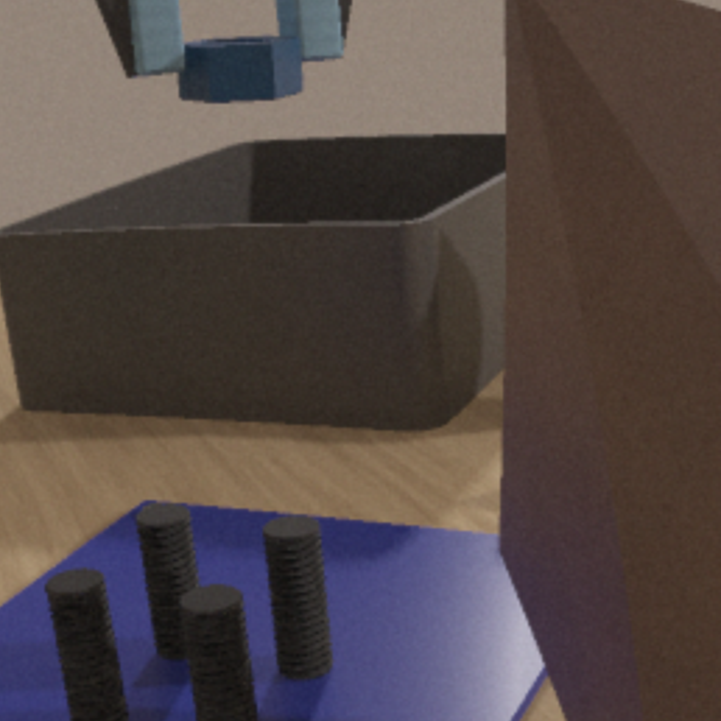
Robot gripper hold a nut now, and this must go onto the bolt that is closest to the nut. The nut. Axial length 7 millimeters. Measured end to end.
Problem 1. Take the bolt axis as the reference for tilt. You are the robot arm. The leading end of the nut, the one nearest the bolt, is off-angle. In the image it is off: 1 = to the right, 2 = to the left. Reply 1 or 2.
2
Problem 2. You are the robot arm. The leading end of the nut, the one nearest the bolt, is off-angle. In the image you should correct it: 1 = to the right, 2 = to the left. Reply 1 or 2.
1
